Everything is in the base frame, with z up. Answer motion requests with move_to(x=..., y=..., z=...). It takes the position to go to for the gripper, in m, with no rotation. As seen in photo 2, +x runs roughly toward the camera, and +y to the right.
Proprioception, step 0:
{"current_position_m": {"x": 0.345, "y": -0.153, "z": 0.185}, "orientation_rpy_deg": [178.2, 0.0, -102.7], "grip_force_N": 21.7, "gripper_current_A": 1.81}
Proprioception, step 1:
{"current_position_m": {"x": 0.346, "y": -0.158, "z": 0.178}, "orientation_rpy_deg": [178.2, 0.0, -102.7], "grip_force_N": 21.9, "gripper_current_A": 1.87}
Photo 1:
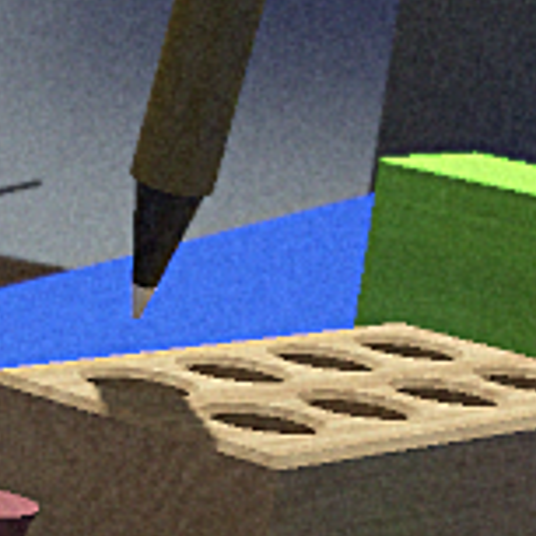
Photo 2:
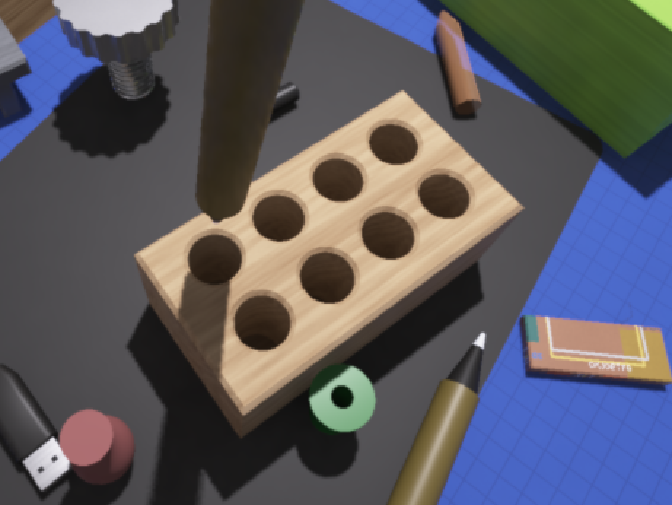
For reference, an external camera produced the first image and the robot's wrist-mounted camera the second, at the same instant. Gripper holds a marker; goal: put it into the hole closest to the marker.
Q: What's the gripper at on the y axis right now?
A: -0.158

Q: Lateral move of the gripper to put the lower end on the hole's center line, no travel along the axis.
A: move_to(x=0.354, y=-0.160, z=0.178)

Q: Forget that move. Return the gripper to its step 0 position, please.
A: move_to(x=0.345, y=-0.153, z=0.185)

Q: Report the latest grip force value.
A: 21.9 N
